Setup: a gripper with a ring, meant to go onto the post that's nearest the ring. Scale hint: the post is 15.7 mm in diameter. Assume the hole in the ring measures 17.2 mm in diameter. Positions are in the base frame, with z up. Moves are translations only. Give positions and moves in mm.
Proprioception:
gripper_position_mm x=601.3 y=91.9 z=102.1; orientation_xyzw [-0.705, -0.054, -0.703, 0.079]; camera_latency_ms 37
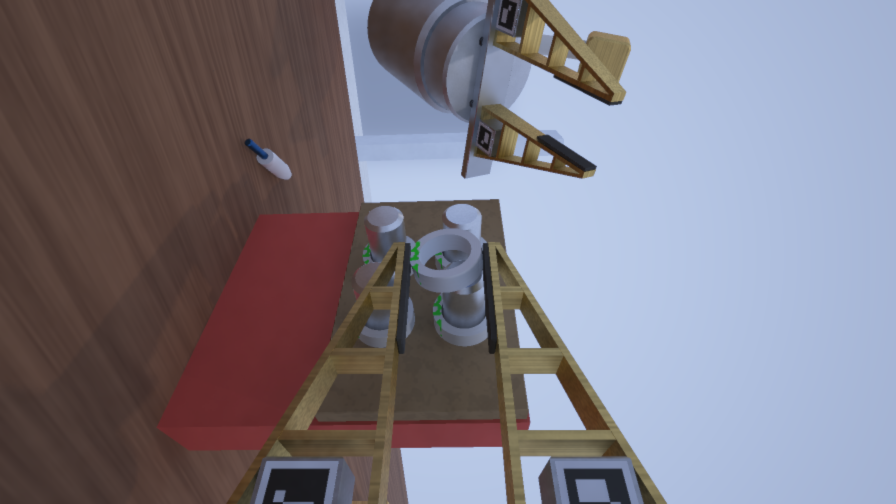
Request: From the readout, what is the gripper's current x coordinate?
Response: 601.3 mm
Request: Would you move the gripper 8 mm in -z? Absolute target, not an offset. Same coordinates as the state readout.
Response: x=601.3 y=91.9 z=94.1
